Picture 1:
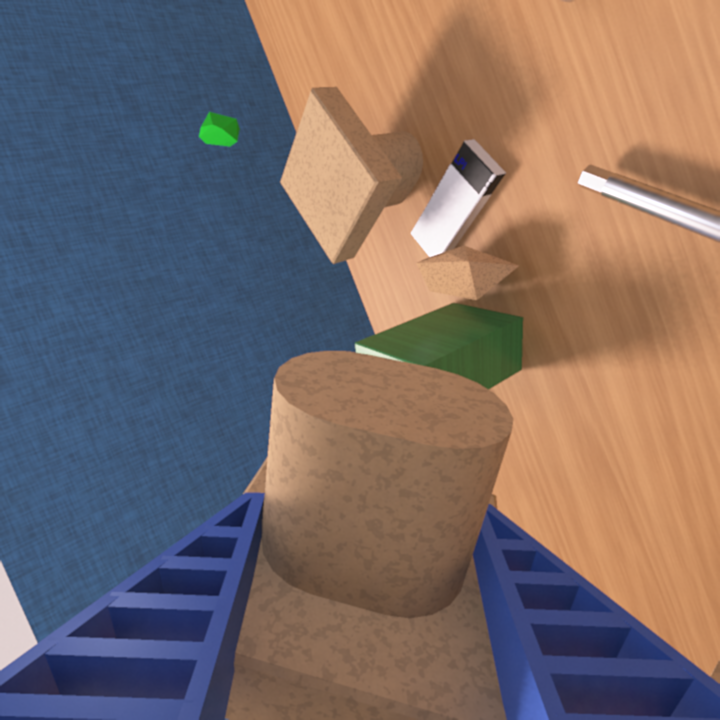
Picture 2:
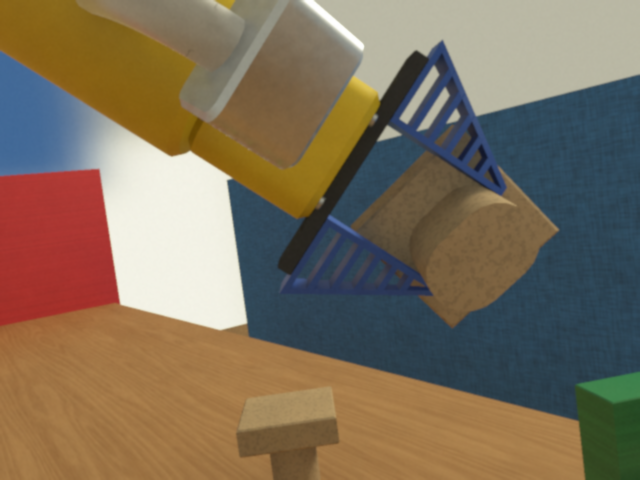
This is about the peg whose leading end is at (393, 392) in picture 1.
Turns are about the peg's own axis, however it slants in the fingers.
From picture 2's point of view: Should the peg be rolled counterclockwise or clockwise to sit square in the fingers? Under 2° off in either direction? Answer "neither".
Counterclockwise
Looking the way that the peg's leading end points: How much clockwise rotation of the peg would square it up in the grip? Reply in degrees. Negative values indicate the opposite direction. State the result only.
11
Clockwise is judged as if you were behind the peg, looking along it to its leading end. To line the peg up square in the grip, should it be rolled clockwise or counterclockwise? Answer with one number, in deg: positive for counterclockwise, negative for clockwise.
-11
